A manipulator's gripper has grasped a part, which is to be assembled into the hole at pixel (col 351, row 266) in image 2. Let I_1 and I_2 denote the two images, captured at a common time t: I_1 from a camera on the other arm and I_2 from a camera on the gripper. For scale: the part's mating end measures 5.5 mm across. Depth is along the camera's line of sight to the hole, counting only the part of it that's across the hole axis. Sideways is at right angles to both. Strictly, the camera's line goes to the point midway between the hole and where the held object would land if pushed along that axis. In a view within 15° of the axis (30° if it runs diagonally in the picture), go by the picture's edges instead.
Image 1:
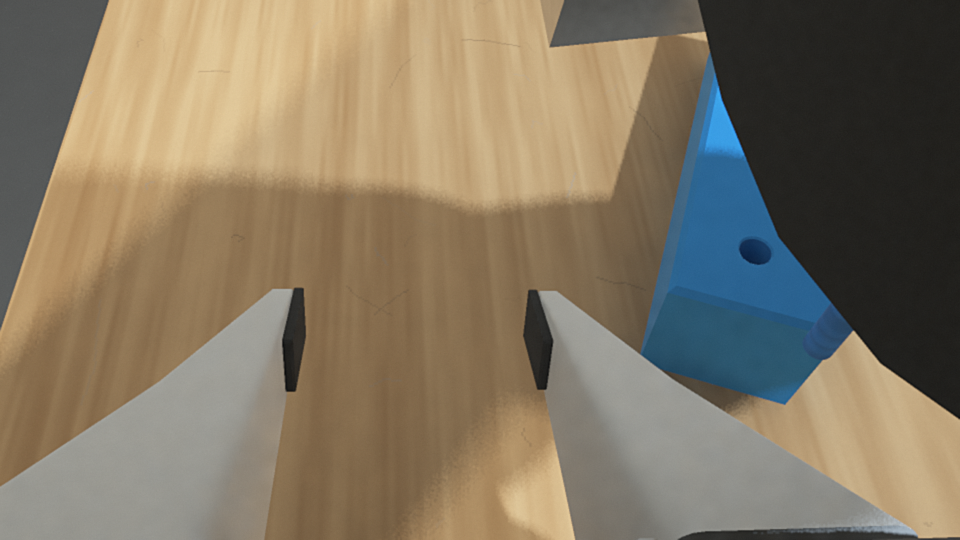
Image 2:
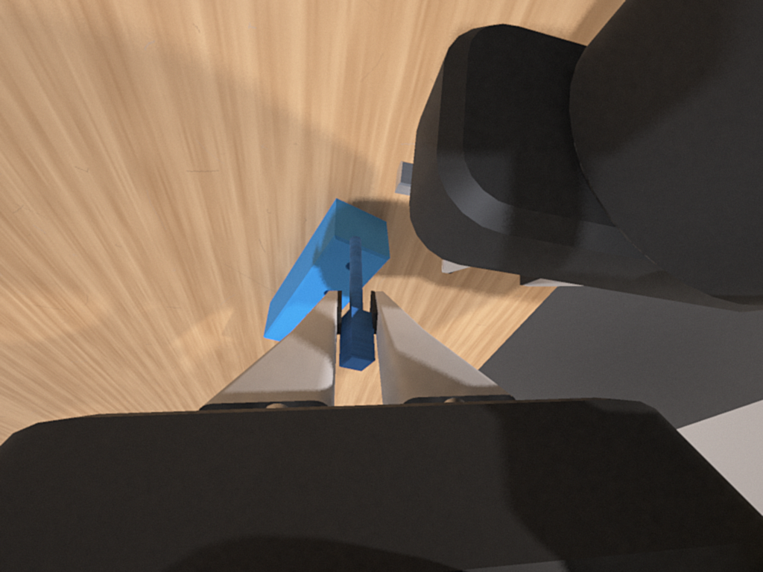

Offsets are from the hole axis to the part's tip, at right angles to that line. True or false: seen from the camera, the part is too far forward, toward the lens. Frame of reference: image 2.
True

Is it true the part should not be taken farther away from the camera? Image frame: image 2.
No

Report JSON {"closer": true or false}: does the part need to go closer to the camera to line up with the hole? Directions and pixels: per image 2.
{"closer": false}

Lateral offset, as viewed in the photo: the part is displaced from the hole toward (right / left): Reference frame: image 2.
Right

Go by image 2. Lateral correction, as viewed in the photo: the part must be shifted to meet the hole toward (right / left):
Left
